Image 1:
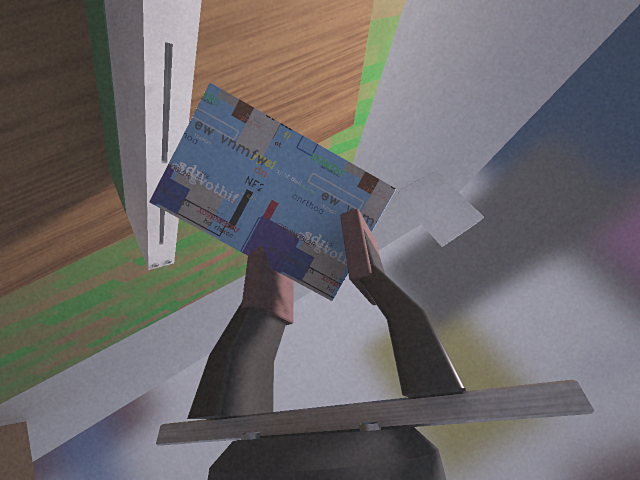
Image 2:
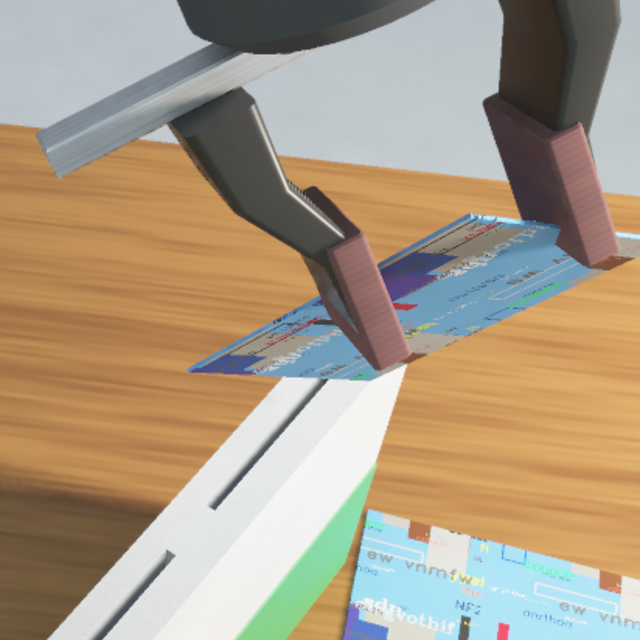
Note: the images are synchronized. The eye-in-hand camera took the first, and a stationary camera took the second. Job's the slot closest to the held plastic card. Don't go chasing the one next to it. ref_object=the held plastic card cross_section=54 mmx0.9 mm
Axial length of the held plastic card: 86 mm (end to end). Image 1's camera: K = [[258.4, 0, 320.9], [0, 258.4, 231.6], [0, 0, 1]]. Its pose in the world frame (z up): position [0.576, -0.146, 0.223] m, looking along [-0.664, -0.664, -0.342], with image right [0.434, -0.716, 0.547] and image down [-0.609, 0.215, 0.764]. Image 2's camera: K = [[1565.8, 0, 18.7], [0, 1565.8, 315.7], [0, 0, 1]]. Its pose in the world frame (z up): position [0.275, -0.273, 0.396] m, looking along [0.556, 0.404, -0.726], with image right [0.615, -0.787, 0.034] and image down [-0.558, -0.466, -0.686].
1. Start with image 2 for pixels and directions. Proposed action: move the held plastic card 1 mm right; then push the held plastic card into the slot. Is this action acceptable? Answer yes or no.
No. Swing the held plastic card's rear end 32° left and 10° away from the camera, pivoting on its tip. Twist it 38° counterclockwise, as seen from its rear end. Then make that move, and push it straight in.
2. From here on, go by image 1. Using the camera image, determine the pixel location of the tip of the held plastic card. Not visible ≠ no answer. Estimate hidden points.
[179, 143]
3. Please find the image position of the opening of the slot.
[166, 113]
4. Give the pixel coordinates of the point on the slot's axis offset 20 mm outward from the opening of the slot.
[183, 142]
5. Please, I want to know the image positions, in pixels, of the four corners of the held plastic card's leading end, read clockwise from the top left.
[208, 85], [208, 86], [151, 199], [150, 199]
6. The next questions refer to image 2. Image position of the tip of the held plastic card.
[281, 375]
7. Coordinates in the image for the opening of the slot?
[274, 434]
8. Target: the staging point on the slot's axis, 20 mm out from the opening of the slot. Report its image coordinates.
[287, 379]
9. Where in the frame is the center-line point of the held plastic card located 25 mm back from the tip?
[354, 338]
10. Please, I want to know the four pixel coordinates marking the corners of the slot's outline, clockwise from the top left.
[328, 364], [337, 369], [214, 510], [205, 505]
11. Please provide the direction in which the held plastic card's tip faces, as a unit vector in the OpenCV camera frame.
[-0.50, 0.35, 0.80]
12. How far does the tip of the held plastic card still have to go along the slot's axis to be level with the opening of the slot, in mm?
20 mm
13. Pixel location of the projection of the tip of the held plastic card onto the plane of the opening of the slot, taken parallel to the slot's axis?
[268, 431]
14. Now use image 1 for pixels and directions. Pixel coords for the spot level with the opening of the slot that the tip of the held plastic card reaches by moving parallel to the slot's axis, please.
[162, 112]
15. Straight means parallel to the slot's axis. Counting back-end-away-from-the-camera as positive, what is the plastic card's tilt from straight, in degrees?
13 degrees
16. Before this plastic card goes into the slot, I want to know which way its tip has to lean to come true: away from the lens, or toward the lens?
Away from the lens
